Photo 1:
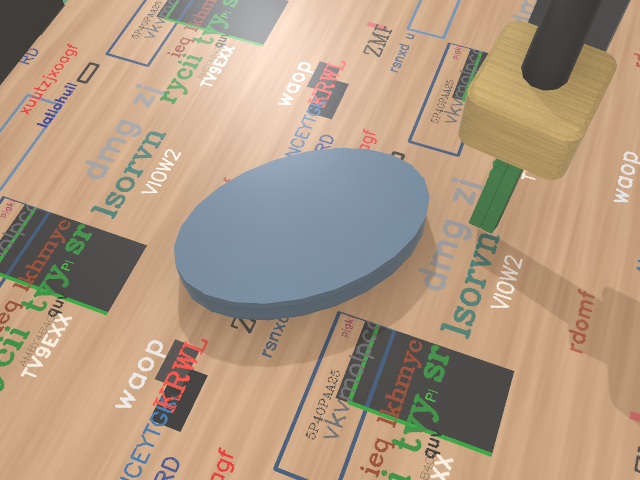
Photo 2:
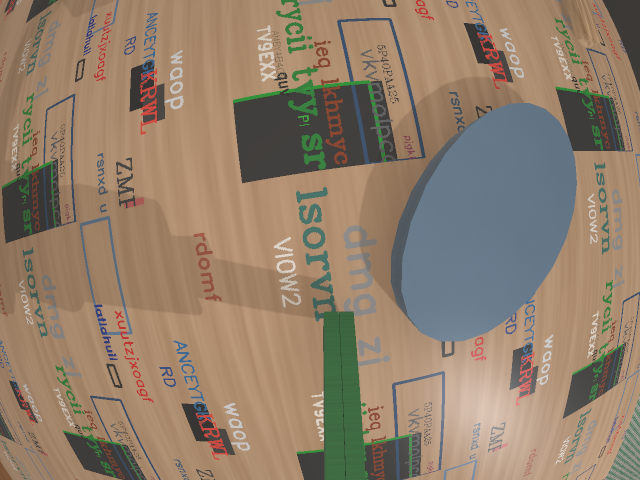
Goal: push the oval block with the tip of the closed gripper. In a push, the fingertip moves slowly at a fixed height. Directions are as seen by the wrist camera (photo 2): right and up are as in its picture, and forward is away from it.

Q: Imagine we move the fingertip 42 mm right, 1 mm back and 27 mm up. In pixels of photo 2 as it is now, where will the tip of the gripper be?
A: [435, 255]

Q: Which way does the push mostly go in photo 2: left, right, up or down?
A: right

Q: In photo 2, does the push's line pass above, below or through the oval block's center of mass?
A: Through it

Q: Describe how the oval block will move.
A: It slides along with almost no turn.
